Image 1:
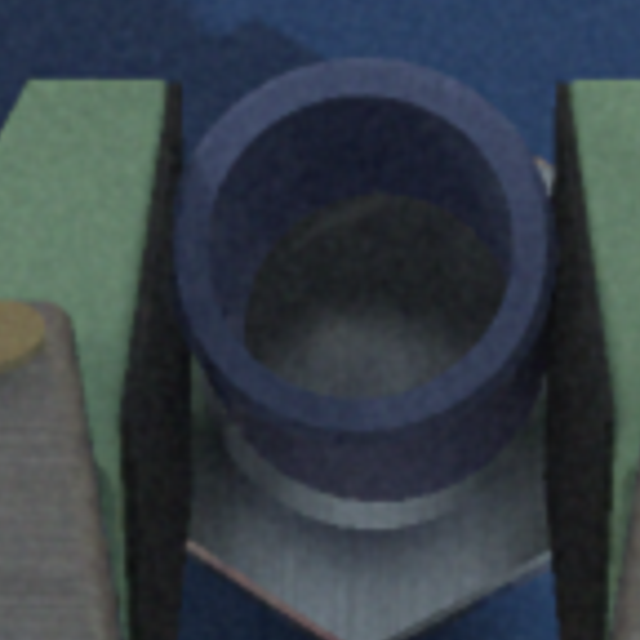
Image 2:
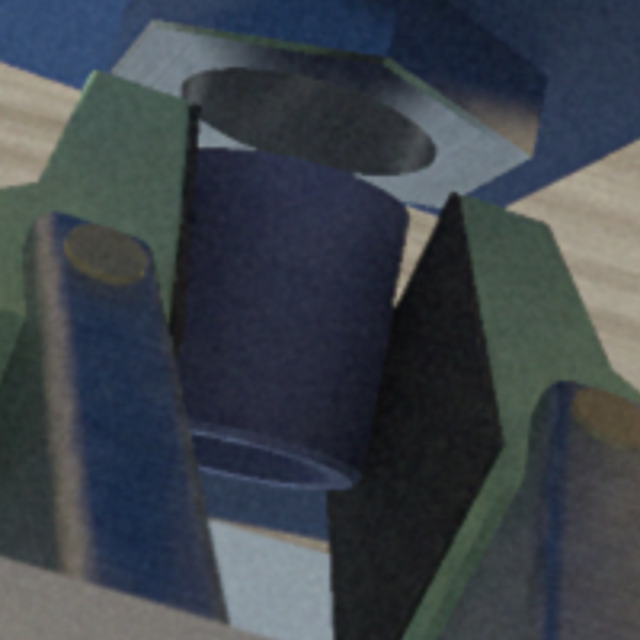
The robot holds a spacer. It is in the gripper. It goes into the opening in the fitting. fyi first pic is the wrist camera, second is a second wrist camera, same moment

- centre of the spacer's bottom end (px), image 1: (379, 326)
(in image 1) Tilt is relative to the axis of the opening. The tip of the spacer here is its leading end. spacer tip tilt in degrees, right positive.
2.8
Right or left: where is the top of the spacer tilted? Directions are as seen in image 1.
left
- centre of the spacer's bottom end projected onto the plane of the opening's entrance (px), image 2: (302, 123)
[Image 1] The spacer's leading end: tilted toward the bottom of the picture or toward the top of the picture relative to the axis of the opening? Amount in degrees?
down, 0.1°
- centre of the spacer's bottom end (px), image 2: (284, 194)
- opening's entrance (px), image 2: (307, 124)
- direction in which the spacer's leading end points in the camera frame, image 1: [0.05, 0.37, 0.93]
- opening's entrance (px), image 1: (373, 350)
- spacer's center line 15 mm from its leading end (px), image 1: (364, 261)
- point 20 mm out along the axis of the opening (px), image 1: (373, 268)
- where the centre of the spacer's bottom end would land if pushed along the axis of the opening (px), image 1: (379, 346)
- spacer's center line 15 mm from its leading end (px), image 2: (238, 403)
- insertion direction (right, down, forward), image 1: [0.00, 0.37, 0.93]
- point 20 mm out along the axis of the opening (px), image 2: (235, 394)
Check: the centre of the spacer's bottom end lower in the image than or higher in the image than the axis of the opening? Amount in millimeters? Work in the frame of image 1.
higher, 0.2 mm
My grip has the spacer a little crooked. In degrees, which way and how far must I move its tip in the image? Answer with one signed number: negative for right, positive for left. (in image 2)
-2.8°
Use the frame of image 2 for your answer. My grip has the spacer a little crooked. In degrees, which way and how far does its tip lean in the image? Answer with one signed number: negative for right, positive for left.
2.8°
